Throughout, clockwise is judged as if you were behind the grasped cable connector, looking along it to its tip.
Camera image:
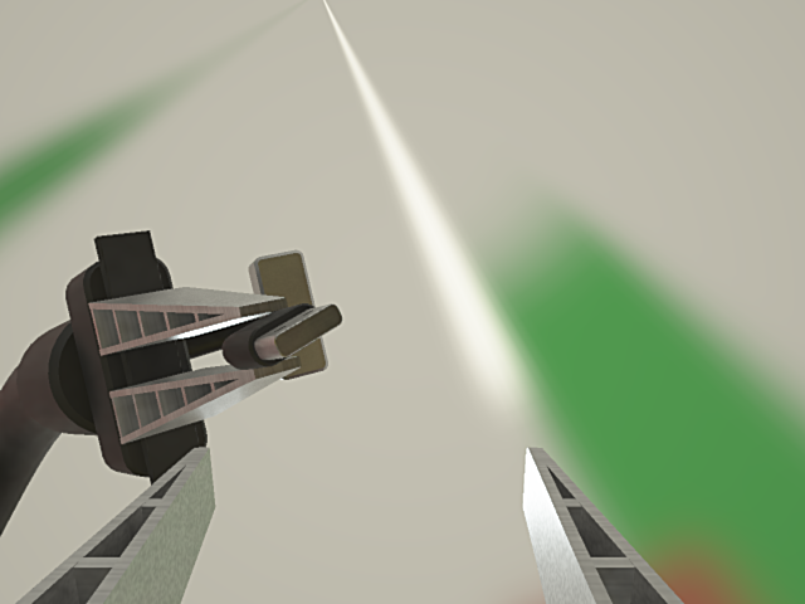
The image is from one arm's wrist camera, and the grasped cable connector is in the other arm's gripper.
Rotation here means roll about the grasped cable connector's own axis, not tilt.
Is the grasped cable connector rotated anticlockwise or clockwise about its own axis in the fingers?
Clockwise
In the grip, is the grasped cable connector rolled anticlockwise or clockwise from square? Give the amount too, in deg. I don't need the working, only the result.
15° clockwise
